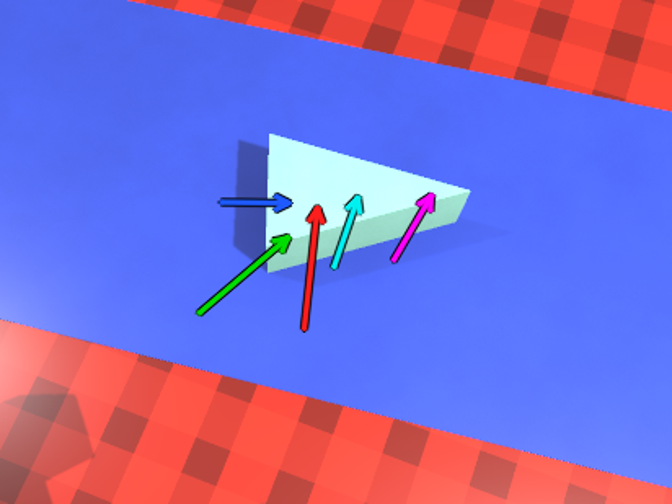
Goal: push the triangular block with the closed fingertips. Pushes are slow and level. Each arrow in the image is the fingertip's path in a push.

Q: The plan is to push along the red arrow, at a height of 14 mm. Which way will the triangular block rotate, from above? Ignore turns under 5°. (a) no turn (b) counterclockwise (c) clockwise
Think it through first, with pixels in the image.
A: The push goes from (304, 328) to (317, 208).
In the image, it goes mostly up.
The center of mass is at (333, 205).
The push's line passes left of the center of mass.
Pushing up, left of the center of mass, turns it clockwise.
Answer: c
